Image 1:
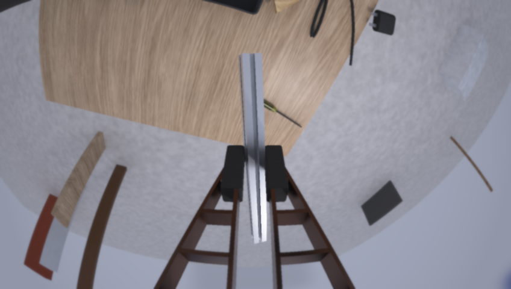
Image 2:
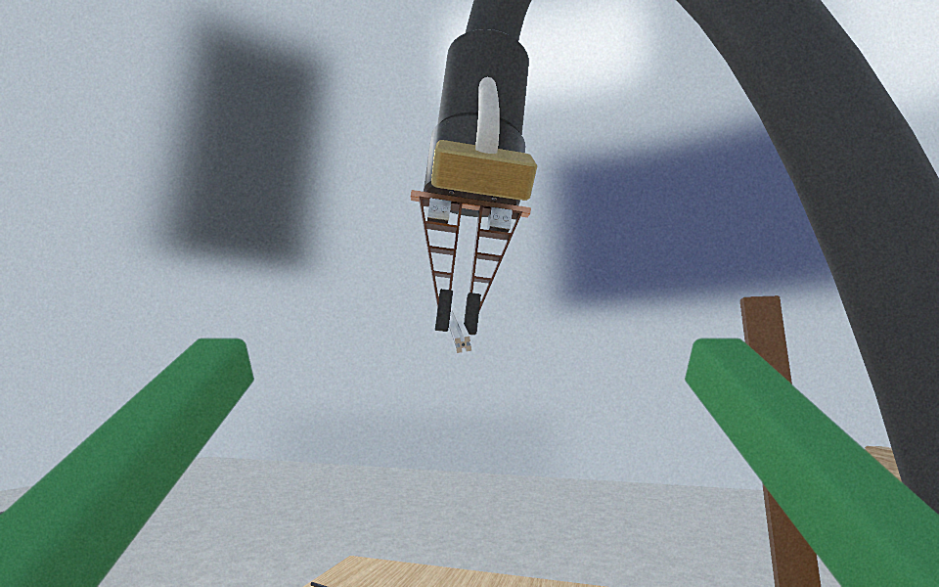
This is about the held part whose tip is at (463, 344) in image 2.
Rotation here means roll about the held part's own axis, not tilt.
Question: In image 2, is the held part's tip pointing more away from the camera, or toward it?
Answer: toward
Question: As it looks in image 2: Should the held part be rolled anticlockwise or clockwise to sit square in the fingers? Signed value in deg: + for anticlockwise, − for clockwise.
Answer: -16
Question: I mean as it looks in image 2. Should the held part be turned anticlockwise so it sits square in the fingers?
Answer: no
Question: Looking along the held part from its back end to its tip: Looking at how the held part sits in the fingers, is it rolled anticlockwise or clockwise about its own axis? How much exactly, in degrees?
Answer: 16° clockwise
